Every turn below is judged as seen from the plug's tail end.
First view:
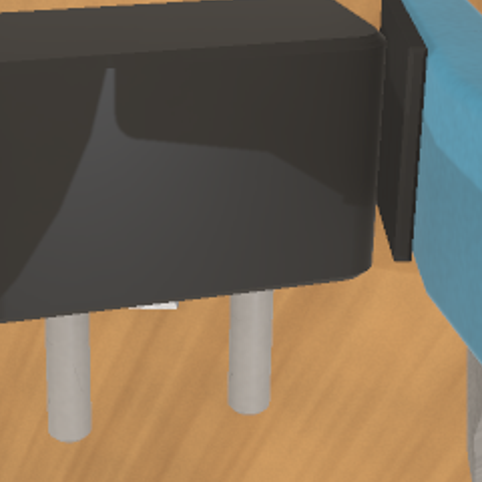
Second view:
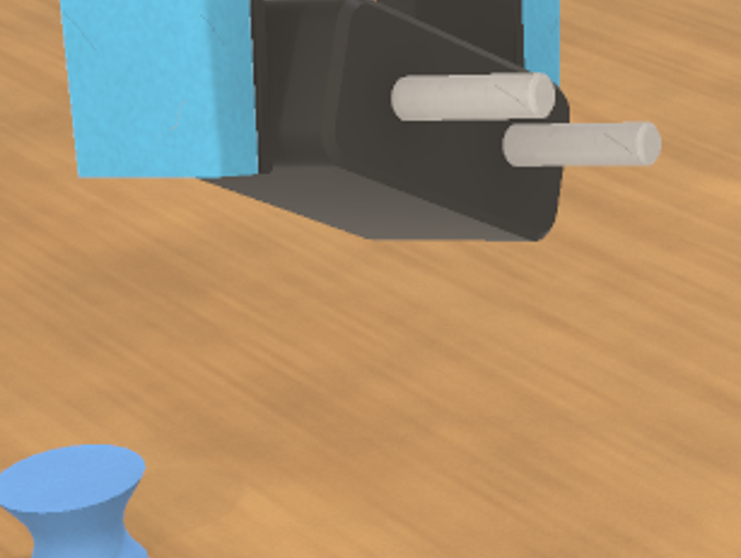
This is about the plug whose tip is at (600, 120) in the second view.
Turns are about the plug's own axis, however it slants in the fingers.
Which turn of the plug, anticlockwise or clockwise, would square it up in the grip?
Clockwise
